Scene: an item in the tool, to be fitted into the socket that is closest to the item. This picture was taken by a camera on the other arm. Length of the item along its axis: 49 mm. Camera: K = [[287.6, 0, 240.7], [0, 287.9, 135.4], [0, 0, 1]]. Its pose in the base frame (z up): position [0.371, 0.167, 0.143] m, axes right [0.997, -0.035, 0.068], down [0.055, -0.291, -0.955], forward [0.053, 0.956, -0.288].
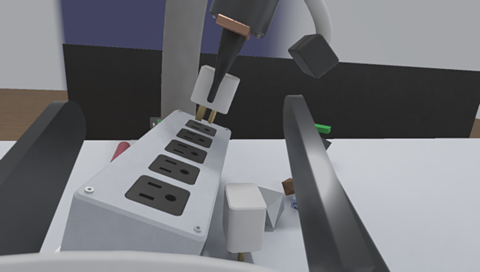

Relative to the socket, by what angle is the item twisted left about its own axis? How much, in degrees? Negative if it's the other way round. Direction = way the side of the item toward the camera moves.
0.0
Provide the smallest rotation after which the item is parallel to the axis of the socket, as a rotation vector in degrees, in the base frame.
[0, 0, 0]
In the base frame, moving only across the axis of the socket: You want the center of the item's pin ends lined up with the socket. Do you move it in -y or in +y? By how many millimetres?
Hard to tell from this view: somewhere between 9.0 mm -y and 5.0 mm +y. I'd look again from closer, or from another side.
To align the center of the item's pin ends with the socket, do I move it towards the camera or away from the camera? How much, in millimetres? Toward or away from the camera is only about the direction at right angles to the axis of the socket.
Hard to tell from this view: somewhere between 4.0 mm towards and 10.0 mm away. I'd look again from closer, or from another side.
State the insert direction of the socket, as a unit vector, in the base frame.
[-0.30, 0.02, -0.95]
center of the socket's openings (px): (201, 127)
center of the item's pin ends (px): (204, 120)
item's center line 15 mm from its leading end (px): (209, 106)
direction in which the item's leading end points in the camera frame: [-0.37, 0.89, 0.28]
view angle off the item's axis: 74.0°
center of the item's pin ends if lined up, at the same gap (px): (204, 120)
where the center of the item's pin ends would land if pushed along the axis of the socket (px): (201, 127)
